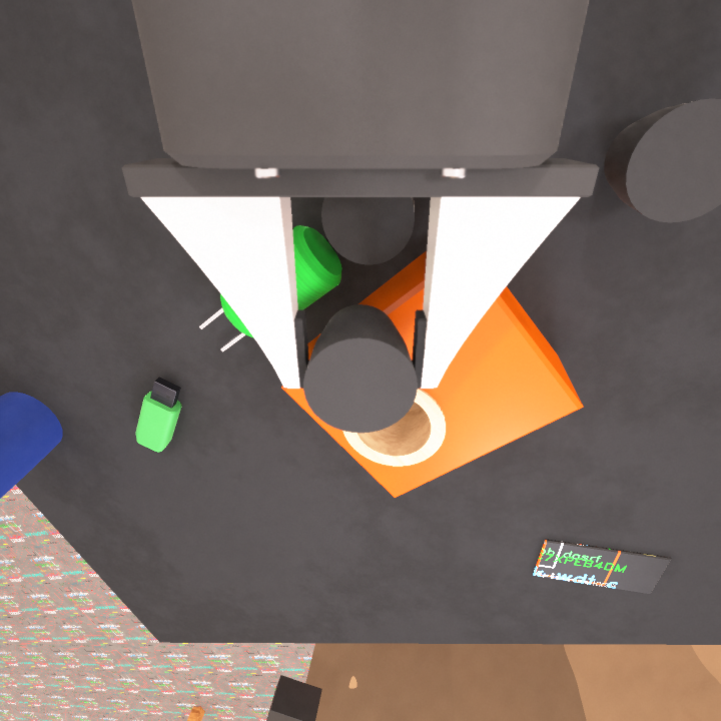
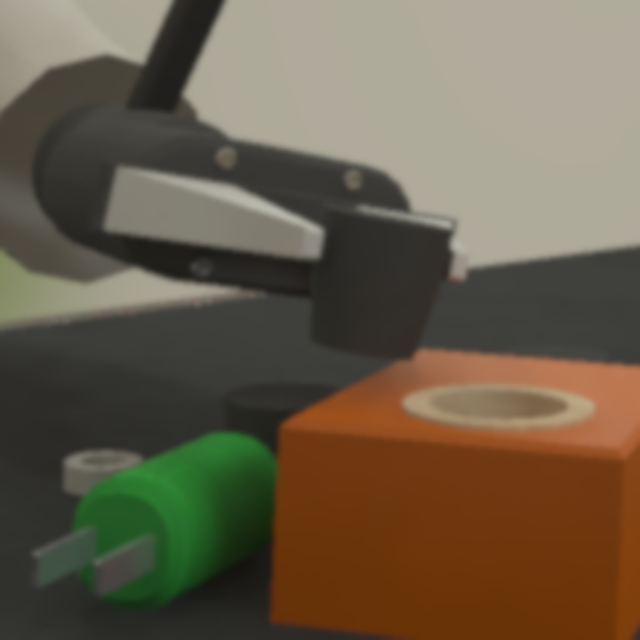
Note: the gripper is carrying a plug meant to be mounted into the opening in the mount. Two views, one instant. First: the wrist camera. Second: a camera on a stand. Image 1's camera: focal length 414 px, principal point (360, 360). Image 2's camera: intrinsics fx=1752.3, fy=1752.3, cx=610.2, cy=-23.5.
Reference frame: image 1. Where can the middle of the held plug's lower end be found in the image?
(360, 337)
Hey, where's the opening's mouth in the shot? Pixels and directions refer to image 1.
(392, 426)
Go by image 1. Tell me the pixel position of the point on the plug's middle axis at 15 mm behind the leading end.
(360, 361)
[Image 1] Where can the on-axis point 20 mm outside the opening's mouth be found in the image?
(386, 464)
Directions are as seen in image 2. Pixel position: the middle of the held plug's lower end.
(362, 349)
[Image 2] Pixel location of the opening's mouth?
(498, 403)
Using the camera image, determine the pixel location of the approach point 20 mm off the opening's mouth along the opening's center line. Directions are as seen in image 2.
(503, 303)
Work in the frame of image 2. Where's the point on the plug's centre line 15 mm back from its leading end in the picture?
(376, 279)
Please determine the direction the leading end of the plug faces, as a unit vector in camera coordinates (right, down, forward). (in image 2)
[-0.18, 0.98, -0.12]
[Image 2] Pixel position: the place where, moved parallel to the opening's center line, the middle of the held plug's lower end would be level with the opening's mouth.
(360, 373)
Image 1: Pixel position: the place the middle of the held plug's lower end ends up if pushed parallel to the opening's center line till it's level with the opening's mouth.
(363, 330)
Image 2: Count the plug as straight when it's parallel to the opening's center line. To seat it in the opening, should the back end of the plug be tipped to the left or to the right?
left
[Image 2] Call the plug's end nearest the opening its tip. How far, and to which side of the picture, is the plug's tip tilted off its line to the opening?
9° to the left
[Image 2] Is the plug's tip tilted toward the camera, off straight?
Yes.
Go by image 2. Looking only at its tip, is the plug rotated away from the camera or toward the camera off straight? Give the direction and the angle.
Toward the camera, 4°
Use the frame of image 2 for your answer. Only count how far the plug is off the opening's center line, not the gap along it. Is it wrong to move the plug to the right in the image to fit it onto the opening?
No
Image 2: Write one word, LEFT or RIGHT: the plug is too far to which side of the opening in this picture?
LEFT
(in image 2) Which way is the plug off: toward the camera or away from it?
Away from the camera, 27.3 mm.
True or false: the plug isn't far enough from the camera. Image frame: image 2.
False
